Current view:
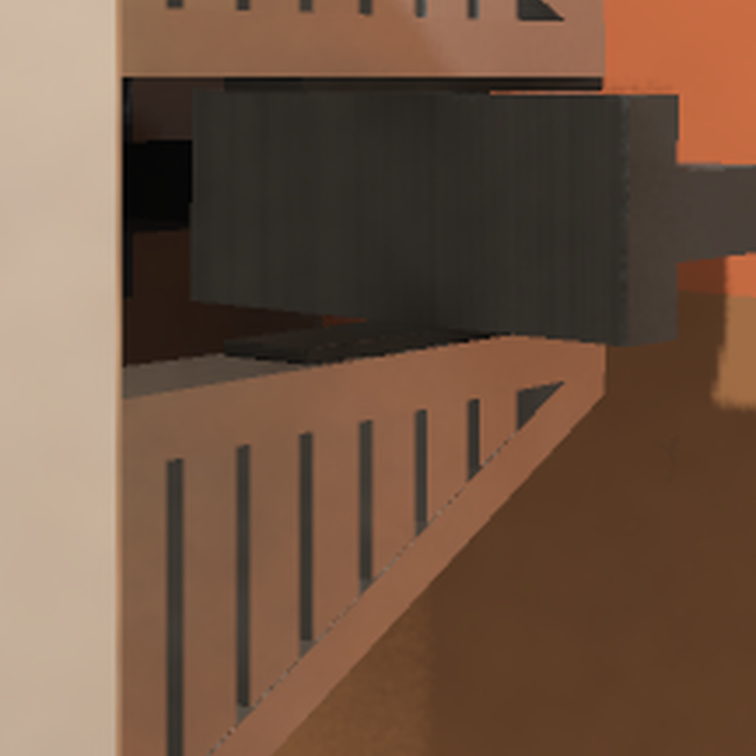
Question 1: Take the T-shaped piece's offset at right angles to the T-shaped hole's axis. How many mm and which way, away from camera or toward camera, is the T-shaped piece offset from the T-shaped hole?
3.2 mm away from the camera.
